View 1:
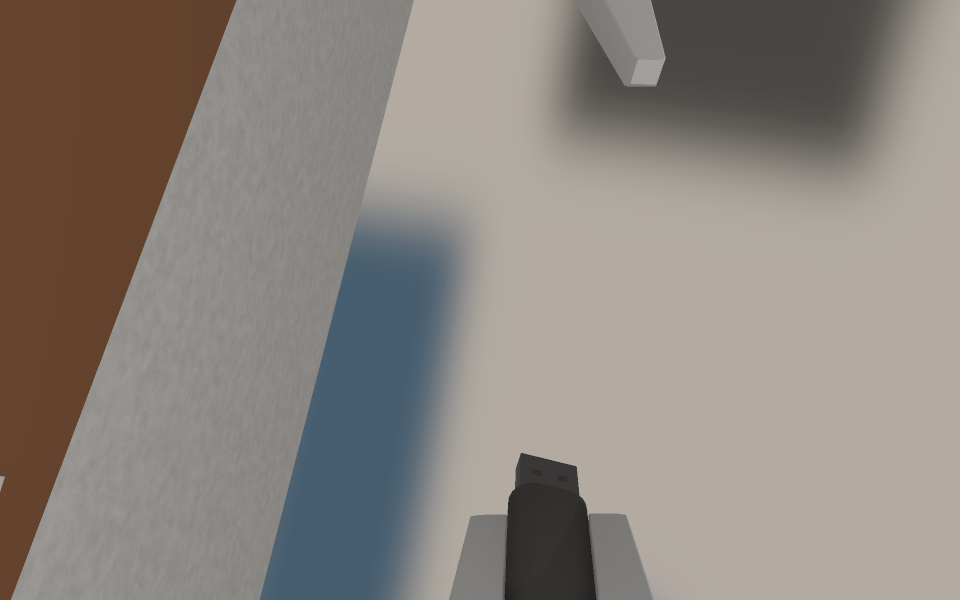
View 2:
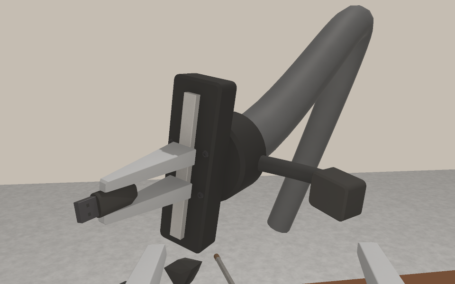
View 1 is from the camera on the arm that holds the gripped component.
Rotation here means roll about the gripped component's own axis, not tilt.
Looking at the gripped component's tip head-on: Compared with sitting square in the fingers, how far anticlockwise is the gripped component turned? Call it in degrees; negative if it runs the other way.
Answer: 18
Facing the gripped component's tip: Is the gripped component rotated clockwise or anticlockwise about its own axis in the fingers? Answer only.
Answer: anticlockwise
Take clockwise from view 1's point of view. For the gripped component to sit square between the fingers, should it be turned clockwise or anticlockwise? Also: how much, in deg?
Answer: anticlockwise, 18°
